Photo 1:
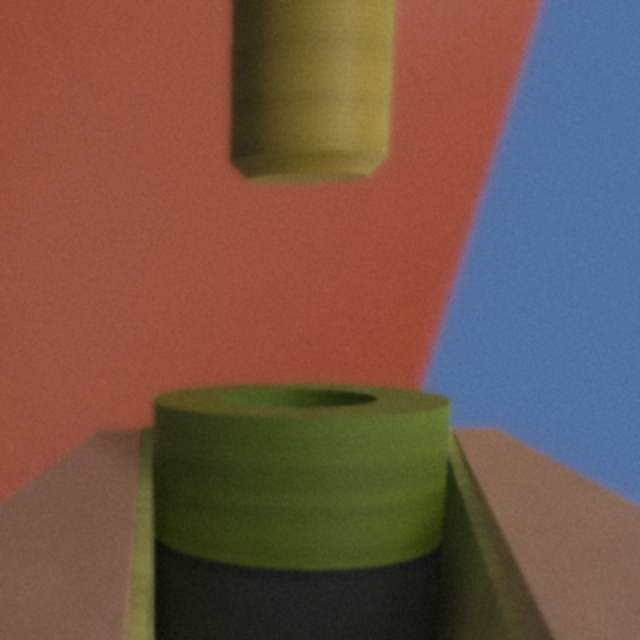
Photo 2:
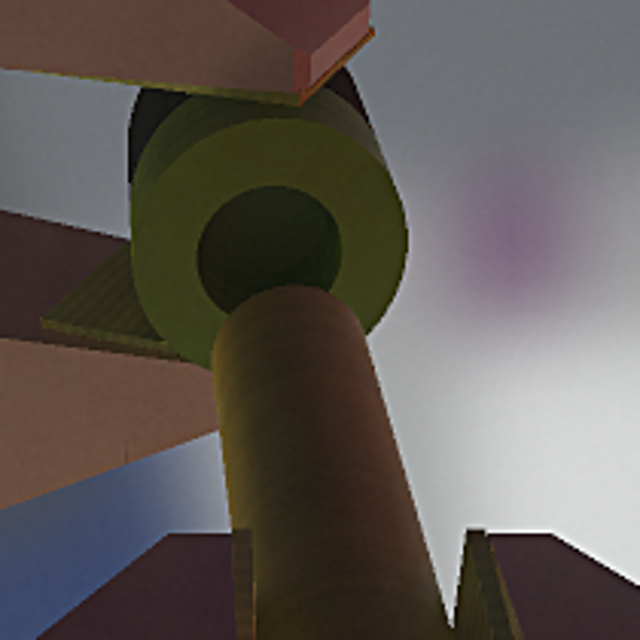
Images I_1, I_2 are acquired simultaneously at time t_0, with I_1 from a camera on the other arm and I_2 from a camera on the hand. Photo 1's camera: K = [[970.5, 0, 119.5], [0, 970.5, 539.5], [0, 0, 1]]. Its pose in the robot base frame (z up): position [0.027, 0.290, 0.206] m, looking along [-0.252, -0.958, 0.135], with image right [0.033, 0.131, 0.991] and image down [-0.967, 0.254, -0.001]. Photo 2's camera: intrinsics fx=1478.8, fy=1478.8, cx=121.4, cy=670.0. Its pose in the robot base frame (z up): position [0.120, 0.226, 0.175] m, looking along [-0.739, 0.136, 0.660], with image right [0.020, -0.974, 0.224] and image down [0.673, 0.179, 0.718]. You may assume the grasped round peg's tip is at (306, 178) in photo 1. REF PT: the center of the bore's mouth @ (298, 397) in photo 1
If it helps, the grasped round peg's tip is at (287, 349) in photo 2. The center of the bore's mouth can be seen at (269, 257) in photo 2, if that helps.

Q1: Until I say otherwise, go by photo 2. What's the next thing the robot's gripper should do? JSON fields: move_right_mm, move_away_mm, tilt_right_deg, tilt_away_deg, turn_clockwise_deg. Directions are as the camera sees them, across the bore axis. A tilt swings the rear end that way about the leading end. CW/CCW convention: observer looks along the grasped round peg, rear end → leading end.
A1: {"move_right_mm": 0.1, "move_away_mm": 0.0, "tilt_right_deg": 0, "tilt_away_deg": 0, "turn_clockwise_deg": 0}
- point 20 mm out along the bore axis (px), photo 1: (308, 82)
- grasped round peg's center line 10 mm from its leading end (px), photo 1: (311, 8)
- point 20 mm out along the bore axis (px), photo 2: (297, 392)
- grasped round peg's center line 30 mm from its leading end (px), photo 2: (344, 631)
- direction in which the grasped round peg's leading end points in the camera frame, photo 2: [-0.01, -0.64, 0.77]
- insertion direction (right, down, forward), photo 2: [-0.01, -0.64, 0.77]
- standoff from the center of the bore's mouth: 14.2 mm
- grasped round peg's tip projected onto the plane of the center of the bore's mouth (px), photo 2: (268, 257)
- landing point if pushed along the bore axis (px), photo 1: (299, 397)
